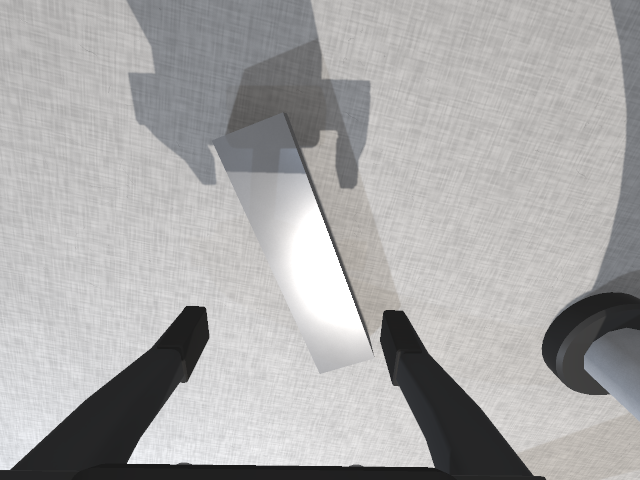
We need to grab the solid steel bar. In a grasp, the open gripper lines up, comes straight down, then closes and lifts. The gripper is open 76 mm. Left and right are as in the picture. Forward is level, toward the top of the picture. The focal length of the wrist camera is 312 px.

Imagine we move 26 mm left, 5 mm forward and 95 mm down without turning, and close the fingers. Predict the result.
A finger hits the solid steel bar on the way in.
